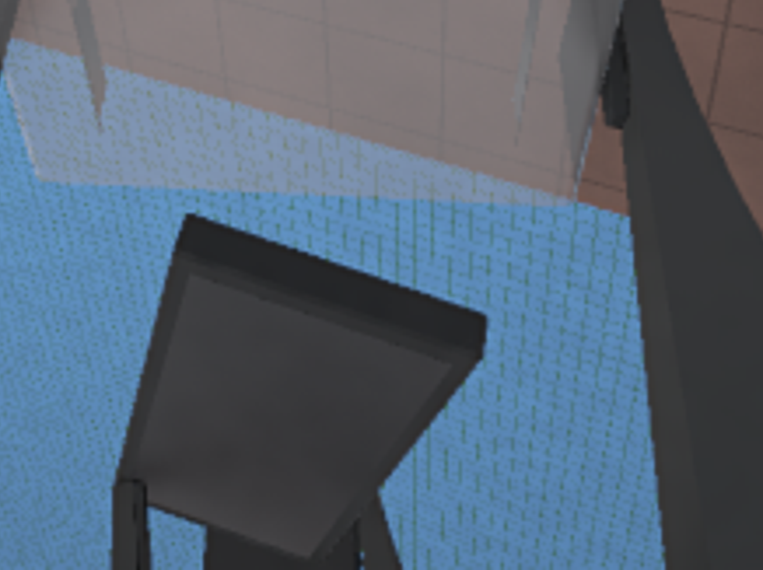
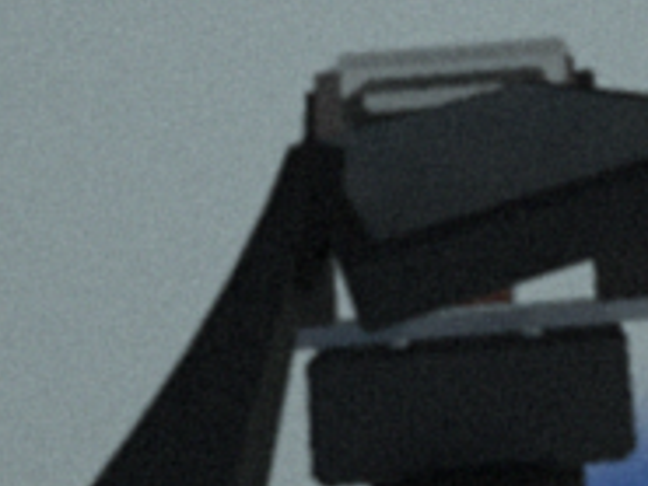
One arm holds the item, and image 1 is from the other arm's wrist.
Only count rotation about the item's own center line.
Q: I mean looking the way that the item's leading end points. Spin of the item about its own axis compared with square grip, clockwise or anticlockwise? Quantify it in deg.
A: Anticlockwise, 18°
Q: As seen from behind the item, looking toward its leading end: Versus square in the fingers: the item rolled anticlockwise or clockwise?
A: Anticlockwise
